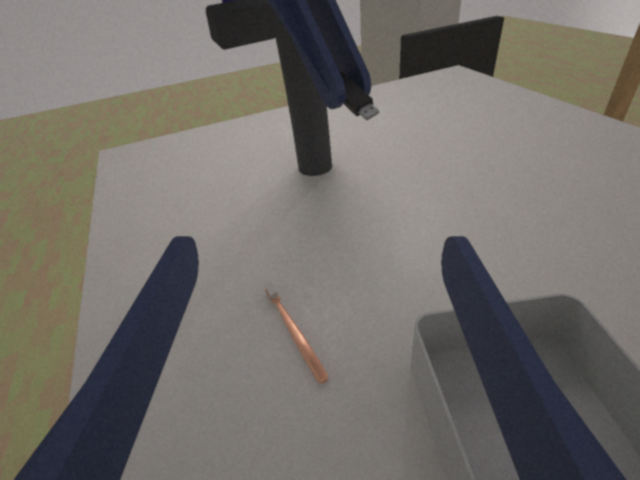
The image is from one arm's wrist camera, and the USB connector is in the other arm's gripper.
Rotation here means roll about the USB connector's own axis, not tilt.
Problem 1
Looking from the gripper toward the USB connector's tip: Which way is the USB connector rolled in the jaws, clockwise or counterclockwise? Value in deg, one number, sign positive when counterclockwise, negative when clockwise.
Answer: -16
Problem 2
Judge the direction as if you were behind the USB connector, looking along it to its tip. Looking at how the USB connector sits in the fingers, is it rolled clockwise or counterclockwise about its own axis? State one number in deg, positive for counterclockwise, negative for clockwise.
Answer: -16
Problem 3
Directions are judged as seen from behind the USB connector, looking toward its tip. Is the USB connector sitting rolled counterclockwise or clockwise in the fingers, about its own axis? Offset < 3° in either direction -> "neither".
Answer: clockwise
